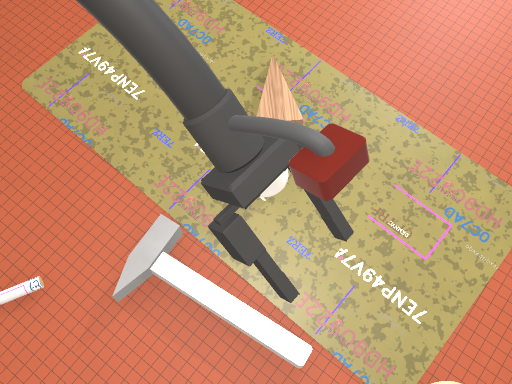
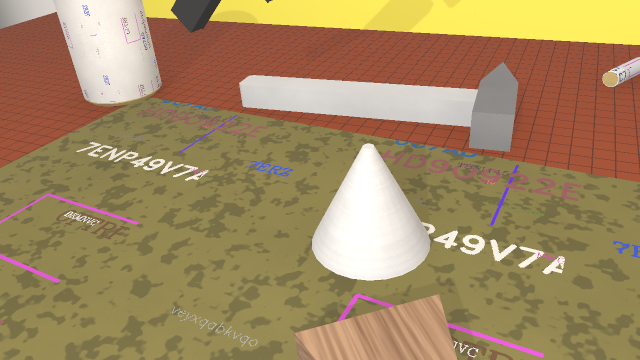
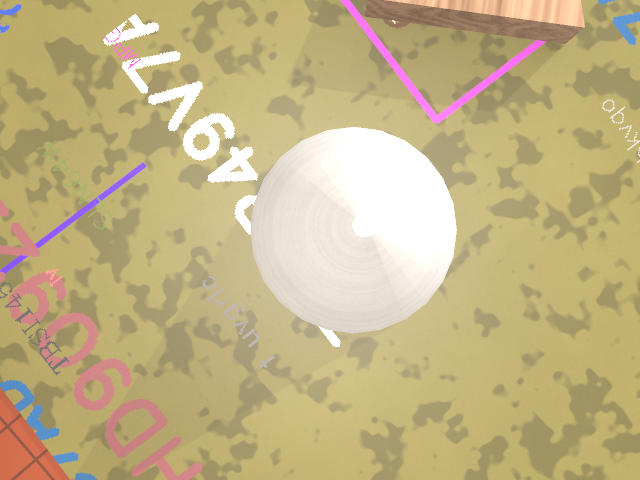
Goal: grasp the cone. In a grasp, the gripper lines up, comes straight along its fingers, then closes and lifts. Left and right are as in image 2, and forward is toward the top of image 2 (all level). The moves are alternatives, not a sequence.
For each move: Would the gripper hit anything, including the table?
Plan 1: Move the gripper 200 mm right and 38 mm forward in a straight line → No
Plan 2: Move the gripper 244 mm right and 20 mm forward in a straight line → No
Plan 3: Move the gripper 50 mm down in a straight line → No
